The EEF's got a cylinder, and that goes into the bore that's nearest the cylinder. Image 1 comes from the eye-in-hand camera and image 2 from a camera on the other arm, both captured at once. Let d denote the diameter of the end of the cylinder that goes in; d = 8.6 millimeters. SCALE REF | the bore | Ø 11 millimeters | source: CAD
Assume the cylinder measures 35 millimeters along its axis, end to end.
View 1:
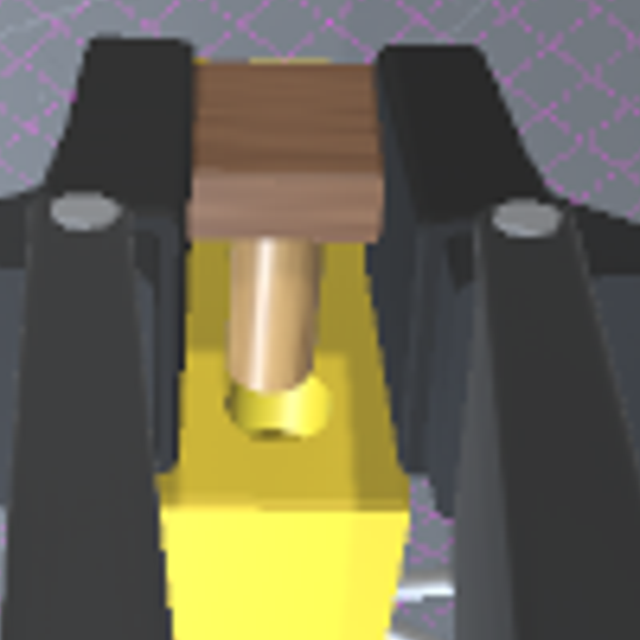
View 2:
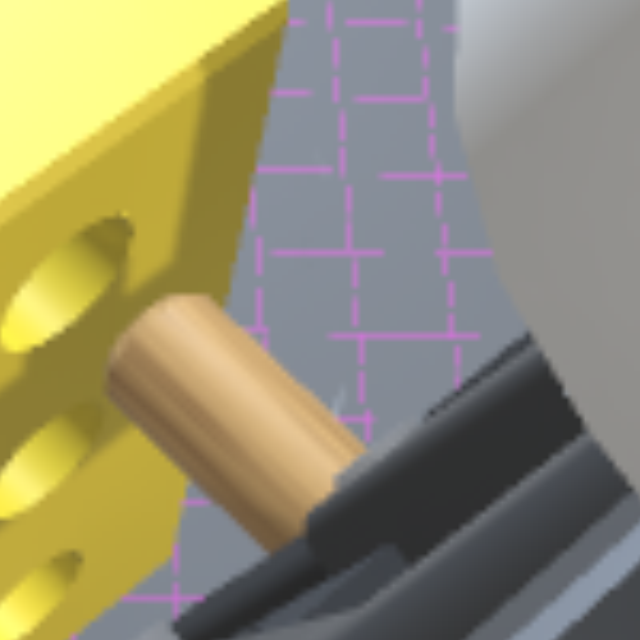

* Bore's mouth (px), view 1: (278, 403)
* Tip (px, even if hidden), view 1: (269, 369)
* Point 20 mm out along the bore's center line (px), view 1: (288, 274)
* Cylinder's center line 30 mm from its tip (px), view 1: (284, 155)
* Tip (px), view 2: (145, 334)
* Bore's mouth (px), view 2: (67, 284)
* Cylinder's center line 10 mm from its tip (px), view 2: (259, 445)
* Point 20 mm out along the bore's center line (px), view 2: (295, 506)
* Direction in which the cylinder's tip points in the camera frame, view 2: [-0.68, -0.65, 0.34]
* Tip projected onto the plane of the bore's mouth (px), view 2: (81, 273)
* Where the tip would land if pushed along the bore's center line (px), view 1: (267, 403)
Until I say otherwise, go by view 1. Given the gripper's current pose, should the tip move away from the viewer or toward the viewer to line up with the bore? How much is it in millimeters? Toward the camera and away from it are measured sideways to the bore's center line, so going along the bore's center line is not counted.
Away, 0.1 mm
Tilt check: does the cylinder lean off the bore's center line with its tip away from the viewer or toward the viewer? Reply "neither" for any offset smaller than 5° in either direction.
neither
